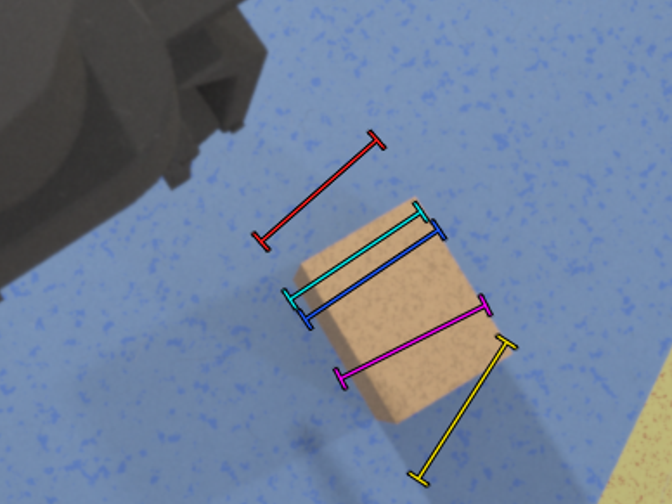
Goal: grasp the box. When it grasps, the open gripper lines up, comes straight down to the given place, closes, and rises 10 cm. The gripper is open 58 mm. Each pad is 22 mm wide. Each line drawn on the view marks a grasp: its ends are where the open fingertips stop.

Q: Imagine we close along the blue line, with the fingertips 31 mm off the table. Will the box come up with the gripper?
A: Yes.
